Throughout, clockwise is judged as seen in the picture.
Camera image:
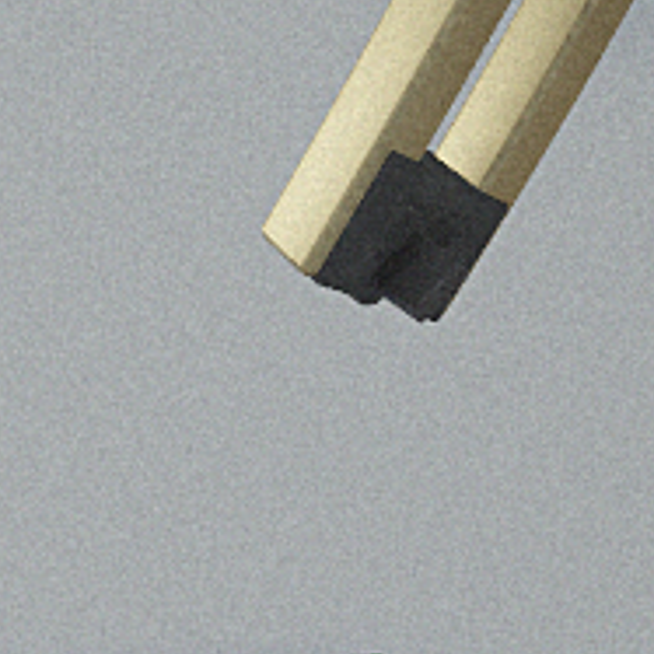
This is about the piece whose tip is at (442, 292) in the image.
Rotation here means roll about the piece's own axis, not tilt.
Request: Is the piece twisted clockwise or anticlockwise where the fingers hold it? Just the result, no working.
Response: clockwise

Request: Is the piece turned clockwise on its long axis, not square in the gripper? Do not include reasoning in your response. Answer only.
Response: yes
